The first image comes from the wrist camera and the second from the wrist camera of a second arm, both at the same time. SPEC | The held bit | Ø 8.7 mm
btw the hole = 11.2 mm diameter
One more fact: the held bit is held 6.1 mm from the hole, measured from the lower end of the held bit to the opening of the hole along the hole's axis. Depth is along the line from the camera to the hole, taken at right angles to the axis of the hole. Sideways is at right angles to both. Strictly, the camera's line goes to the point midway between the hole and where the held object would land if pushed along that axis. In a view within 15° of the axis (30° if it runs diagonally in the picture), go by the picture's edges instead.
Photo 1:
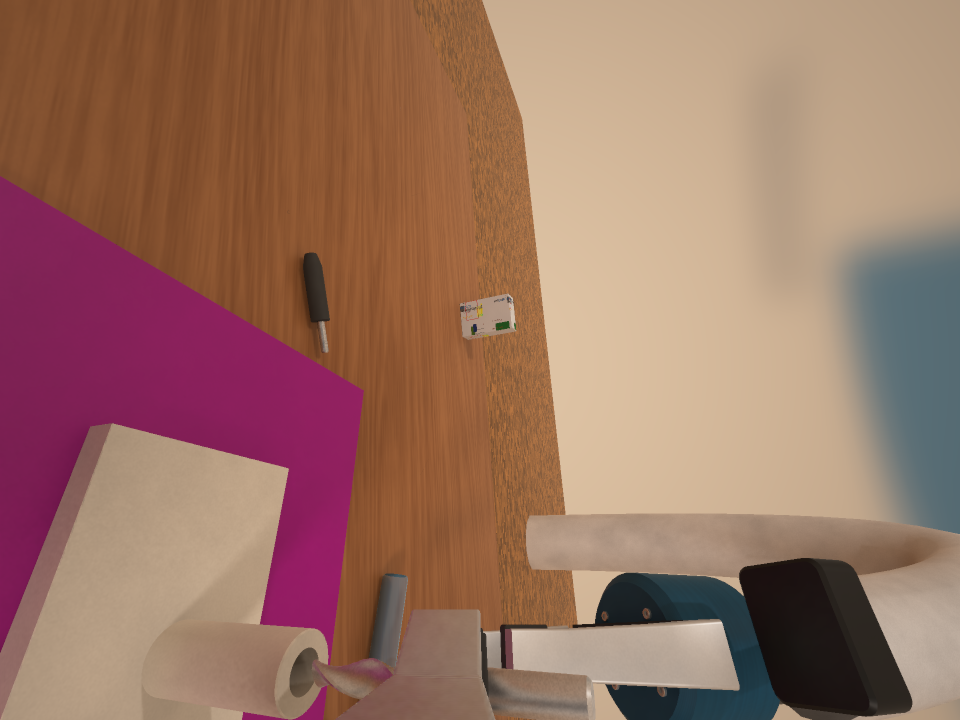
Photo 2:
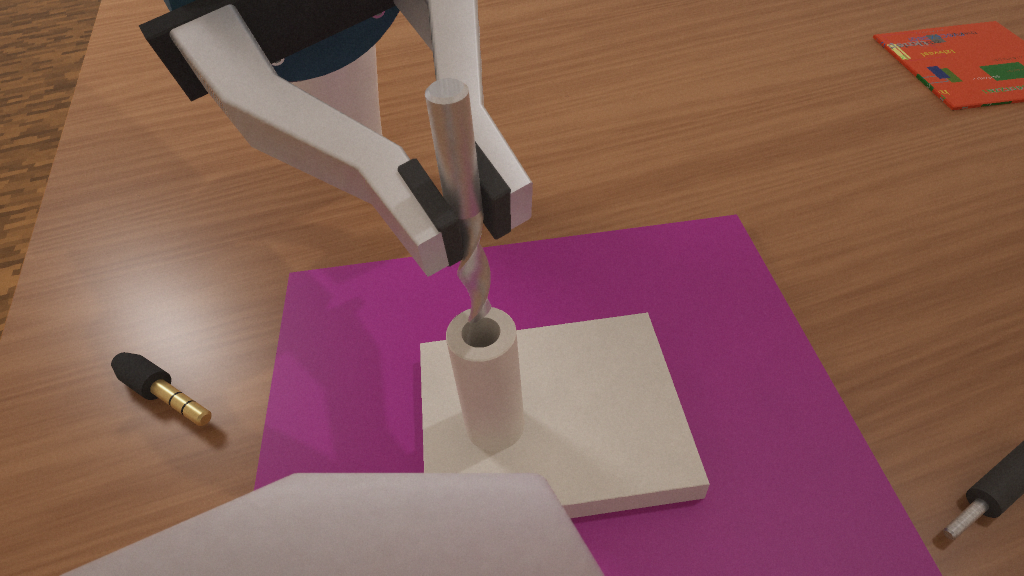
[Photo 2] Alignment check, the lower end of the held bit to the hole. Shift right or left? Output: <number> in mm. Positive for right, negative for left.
-0.5

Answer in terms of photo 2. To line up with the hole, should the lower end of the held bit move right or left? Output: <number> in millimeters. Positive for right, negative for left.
-0.5
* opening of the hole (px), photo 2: (480, 332)
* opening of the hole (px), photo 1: (304, 671)

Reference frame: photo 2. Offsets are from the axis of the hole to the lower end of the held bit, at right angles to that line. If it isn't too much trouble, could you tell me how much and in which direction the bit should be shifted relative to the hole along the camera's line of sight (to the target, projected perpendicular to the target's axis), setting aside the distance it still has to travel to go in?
1.9 mm toward the camera
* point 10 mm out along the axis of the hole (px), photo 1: (334, 675)
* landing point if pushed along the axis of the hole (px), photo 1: (300, 671)
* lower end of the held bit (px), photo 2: (479, 313)

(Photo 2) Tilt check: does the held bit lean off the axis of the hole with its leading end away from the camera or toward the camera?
away

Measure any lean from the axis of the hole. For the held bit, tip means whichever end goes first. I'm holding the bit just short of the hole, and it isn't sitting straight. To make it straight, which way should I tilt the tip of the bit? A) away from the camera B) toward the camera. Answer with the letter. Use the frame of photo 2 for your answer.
B
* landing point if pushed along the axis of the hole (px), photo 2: (481, 326)
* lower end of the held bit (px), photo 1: (318, 673)
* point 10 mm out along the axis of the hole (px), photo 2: (477, 309)

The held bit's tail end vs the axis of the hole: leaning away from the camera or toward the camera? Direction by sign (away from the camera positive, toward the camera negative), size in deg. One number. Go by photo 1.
2
